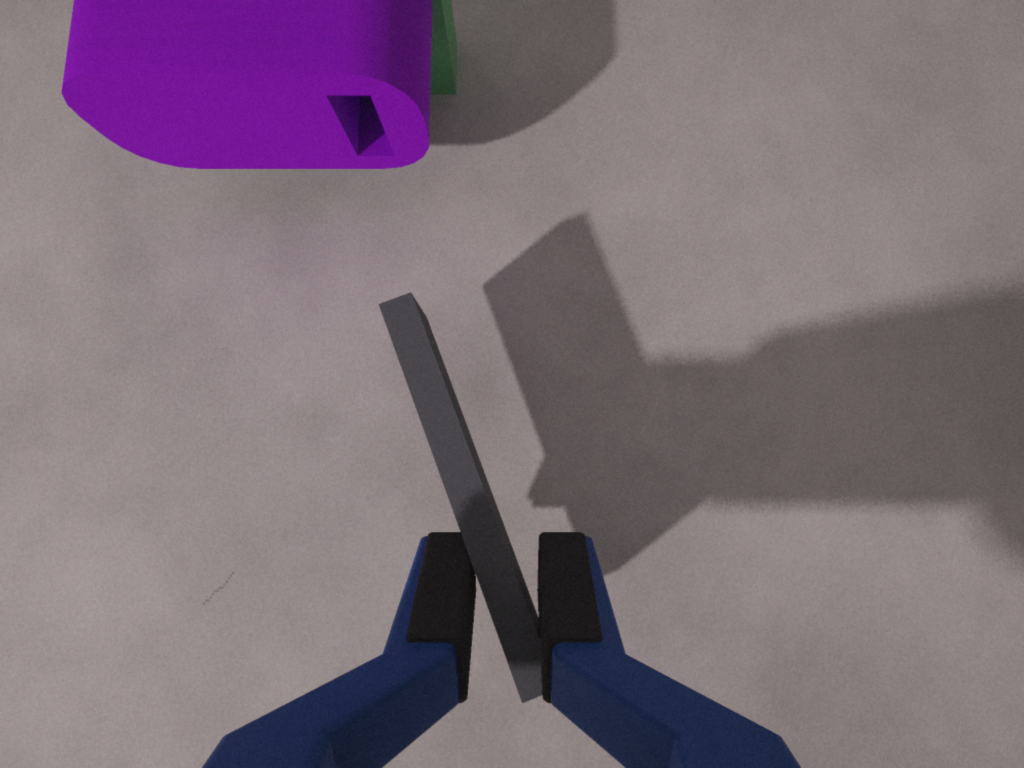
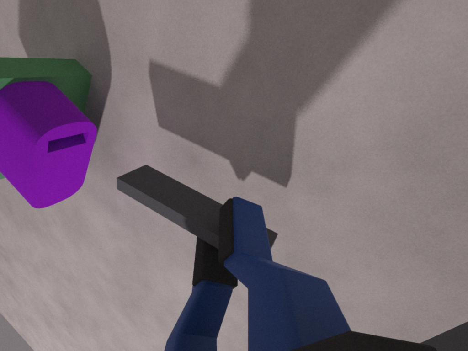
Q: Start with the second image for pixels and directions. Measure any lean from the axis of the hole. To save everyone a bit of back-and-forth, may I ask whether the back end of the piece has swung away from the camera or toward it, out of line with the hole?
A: Toward

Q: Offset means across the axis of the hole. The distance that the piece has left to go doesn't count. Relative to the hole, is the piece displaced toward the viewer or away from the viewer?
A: Toward the viewer

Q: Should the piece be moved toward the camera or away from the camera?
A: away from the camera

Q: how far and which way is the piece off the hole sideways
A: 10.6 mm right

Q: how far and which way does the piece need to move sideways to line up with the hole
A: 10.6 mm left

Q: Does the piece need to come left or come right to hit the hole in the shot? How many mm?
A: Left, 10.6 mm

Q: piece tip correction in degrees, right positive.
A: 12

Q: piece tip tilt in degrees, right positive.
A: -12
